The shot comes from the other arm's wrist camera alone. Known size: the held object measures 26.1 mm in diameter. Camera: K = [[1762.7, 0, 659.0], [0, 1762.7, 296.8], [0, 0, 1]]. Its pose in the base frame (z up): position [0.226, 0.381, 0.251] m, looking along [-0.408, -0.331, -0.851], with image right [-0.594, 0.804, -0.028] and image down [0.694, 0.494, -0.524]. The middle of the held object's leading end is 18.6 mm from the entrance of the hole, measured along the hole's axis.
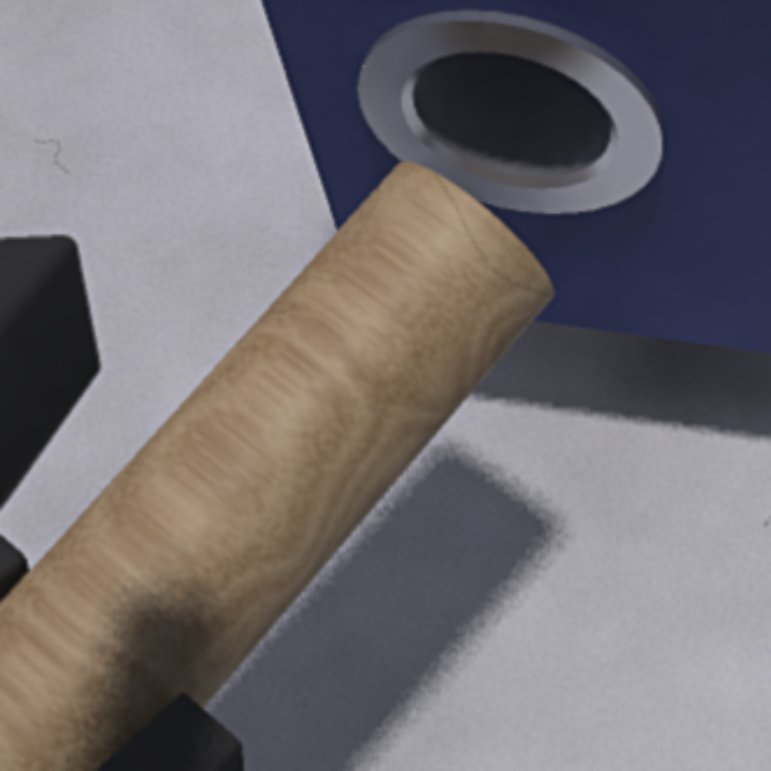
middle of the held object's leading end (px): (475, 232)
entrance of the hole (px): (509, 123)
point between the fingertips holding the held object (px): (106, 647)
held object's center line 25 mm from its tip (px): (346, 378)
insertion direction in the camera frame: [0.17, -0.84, 0.51]
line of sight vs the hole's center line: 54.9°
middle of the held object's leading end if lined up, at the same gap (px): (478, 237)
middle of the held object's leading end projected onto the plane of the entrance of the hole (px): (506, 118)

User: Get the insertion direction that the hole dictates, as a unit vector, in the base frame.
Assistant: [-0.89, -0.45, 0.00]

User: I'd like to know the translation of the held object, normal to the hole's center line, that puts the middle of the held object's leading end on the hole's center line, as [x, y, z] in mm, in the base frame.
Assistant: [-0.2, 0.3, -1.2]

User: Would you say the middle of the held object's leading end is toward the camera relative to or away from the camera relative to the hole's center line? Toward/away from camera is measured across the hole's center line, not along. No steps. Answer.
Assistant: toward

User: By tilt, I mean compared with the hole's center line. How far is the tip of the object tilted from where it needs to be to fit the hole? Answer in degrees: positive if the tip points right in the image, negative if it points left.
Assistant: +25.0°

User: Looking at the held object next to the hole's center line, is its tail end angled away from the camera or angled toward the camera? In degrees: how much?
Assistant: away, 16.4°

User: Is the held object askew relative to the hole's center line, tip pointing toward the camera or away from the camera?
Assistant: toward

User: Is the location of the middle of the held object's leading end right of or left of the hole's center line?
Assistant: left

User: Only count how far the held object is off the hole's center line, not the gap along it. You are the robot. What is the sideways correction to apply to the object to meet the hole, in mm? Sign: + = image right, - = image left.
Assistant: +0.6 mm
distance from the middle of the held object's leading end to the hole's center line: 1.2 mm
